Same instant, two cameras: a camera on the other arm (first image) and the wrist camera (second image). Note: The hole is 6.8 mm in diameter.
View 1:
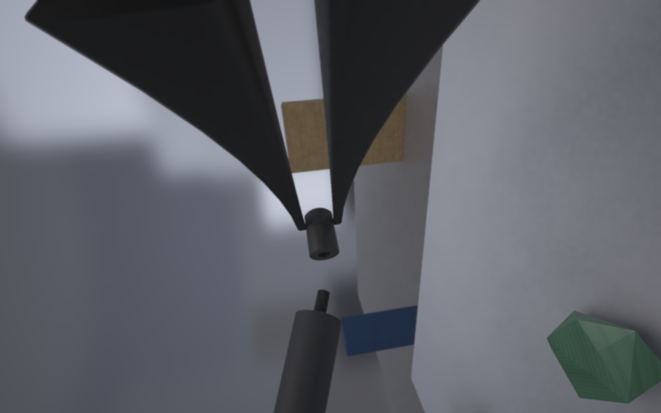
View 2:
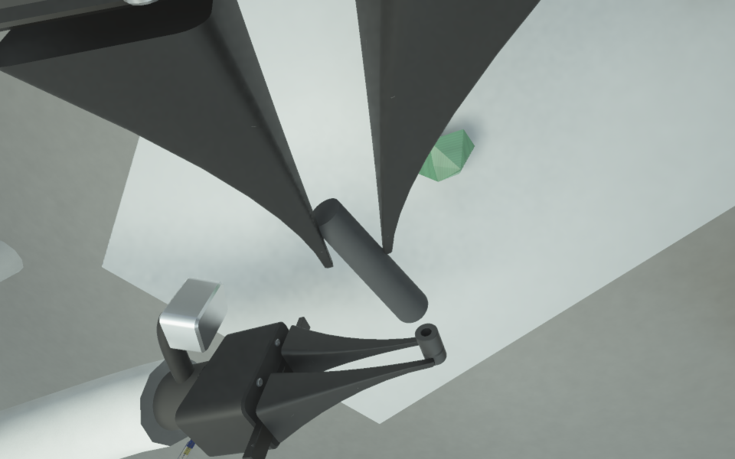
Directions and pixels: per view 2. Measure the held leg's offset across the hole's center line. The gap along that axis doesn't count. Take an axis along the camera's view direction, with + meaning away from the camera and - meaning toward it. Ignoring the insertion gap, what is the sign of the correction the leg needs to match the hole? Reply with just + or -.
+
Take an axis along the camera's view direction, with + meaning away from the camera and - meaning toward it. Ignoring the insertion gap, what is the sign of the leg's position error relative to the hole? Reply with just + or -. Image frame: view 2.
-
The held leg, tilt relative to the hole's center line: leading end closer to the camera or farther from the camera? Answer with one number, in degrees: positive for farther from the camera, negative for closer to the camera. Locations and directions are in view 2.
18
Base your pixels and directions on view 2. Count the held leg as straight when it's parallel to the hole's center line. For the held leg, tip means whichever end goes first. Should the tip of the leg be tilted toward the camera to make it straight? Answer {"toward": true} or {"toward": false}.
{"toward": true}
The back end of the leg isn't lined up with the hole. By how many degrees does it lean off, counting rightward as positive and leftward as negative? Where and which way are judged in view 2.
-12°
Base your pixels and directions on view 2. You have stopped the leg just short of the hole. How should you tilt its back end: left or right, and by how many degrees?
Right, 12°
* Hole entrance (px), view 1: (324, 254)
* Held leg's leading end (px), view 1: (323, 291)
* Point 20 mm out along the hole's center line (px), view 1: (331, 295)
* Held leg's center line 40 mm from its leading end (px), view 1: (303, 395)
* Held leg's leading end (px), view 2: (419, 314)
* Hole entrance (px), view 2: (426, 331)
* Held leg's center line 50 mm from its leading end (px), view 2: (380, 272)
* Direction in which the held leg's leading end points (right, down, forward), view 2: [0.50, 0.60, 0.63]
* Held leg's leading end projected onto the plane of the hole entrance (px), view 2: (427, 335)
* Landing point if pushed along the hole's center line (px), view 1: (318, 256)
